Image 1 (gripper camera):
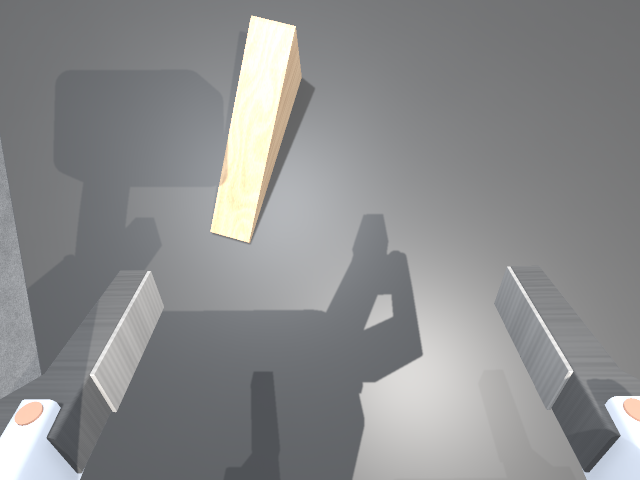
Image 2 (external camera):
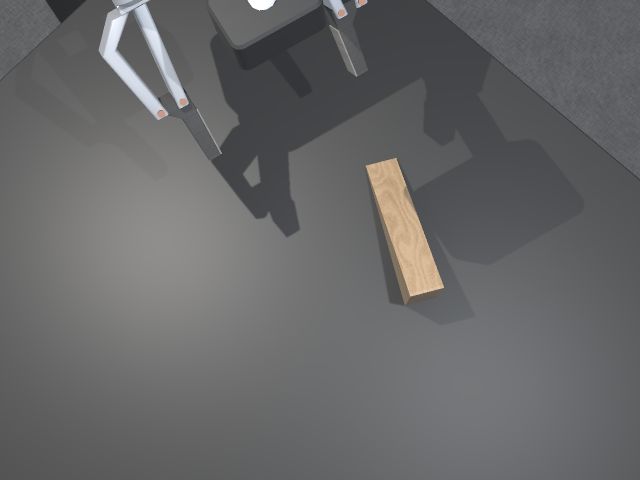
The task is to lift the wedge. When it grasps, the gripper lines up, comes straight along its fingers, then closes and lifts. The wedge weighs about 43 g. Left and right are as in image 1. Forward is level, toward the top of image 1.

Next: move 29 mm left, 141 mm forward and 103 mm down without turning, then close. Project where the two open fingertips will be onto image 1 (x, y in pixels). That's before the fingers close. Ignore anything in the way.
(198, 63) and (361, 60)

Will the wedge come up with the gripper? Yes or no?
Yes
